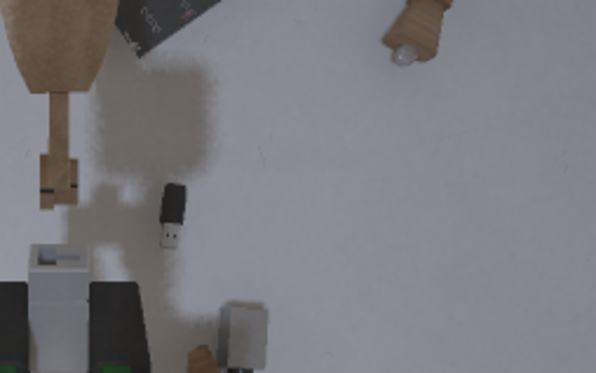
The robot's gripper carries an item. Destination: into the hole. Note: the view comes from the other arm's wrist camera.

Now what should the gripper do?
It's lined up and straight, so guide it straight in.
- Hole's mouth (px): [58, 256]
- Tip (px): [59, 203]
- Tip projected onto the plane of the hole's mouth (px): [59, 256]
